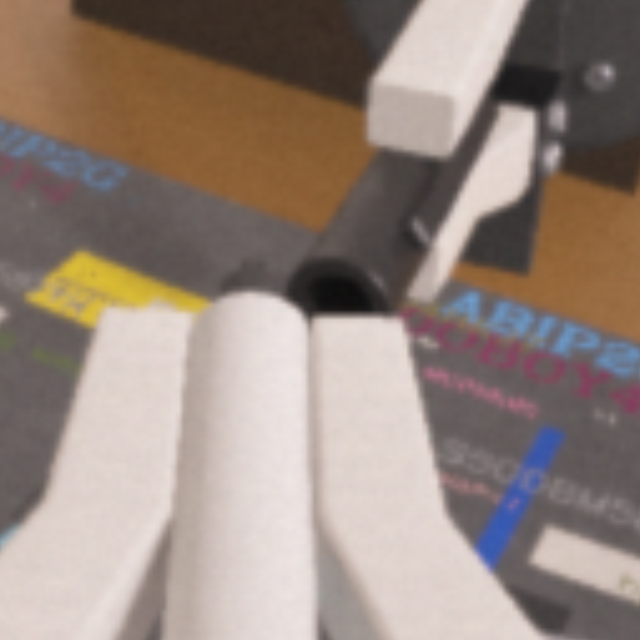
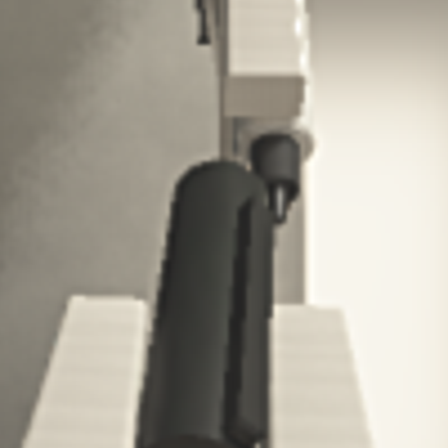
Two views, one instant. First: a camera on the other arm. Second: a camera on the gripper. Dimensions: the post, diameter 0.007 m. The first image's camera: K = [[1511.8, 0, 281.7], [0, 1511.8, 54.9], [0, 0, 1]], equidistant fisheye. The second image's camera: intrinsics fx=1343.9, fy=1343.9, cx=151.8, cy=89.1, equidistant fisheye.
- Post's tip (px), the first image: [253, 264]
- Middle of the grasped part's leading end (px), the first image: [337, 307]
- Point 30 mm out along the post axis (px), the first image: [258, 119]
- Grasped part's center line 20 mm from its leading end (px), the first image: [388, 223]
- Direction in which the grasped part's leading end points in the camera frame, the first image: [-0.33, 0.35, -0.88]
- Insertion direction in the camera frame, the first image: [0.00, 0.45, -0.90]
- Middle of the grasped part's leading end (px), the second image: [220, 199]
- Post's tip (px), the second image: [277, 221]
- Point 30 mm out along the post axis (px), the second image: [284, 422]
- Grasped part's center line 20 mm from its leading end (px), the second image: [211, 295]
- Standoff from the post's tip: 3.9 mm
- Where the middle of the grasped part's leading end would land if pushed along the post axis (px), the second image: [220, 175]
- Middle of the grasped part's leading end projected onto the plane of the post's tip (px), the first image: [338, 329]
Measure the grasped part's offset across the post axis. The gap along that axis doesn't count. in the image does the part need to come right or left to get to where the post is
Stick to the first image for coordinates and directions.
left
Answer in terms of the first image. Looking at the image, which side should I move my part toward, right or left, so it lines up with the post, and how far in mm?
Left, 8.6 mm
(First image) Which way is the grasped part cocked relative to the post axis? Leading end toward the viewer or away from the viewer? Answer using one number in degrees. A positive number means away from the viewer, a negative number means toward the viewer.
-5.1
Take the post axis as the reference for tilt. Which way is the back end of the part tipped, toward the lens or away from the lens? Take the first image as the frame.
Away from the lens
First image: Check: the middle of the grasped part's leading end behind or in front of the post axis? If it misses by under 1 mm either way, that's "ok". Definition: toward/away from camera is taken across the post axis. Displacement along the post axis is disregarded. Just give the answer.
Behind
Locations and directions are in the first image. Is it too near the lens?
No
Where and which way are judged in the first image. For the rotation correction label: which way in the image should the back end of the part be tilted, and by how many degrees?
Left, 18.8°
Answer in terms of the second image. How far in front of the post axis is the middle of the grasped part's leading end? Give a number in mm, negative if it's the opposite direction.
9.5
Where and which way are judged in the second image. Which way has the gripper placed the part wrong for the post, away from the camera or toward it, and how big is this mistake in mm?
Toward the camera, 9.5 mm.
